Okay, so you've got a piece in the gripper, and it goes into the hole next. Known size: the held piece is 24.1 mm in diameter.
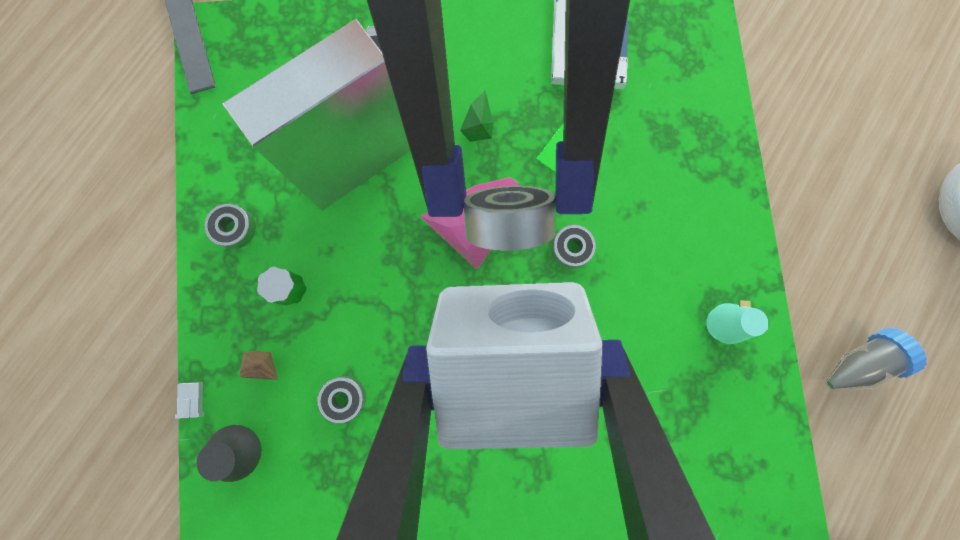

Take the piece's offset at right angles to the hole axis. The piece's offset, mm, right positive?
-4.9 mm
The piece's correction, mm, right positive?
4.9 mm
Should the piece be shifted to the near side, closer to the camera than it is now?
Yes
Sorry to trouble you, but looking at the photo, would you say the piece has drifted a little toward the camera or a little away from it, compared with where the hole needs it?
away
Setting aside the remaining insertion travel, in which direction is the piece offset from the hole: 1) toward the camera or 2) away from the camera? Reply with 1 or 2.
2
